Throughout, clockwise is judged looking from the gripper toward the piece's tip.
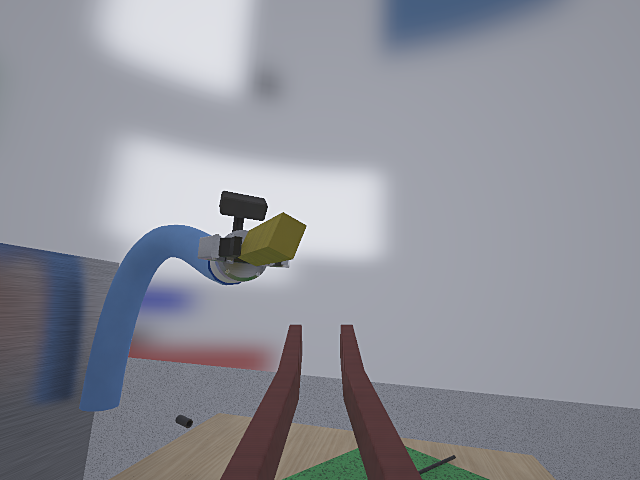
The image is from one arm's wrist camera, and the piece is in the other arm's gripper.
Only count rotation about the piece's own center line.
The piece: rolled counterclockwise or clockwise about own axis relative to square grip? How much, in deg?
Counterclockwise, 19 degrees
